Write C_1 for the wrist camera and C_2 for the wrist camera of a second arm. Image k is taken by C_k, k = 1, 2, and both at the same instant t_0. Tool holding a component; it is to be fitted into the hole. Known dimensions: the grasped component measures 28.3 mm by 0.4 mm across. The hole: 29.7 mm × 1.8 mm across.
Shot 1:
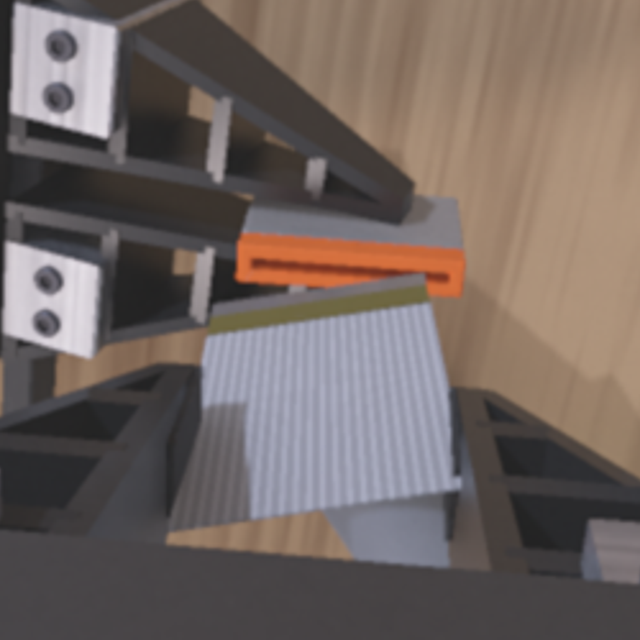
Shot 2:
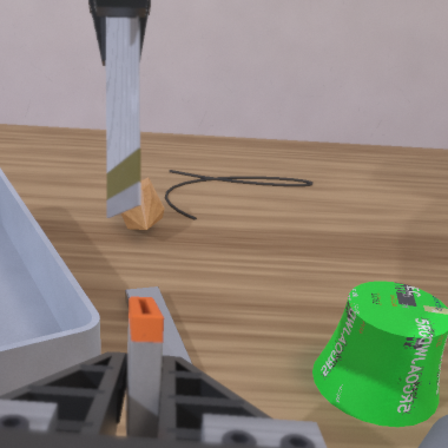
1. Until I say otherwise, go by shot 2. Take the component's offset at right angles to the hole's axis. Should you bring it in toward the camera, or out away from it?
Out away from it
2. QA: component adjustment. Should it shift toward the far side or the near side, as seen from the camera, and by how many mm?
Far side, 4.2 mm
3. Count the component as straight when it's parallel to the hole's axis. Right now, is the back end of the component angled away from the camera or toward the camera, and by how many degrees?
Away from the camera, 3 degrees
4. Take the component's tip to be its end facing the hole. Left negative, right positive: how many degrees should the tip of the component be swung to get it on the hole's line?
-3°
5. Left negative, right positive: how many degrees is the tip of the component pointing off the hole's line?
3°
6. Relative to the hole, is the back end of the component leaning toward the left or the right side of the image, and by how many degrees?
Toward the left side, 3 degrees
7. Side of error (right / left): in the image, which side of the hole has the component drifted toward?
Left
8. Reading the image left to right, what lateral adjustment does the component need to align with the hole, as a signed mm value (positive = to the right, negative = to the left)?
+5.5 mm
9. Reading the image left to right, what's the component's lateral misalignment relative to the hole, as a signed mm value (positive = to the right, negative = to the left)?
-5.5 mm
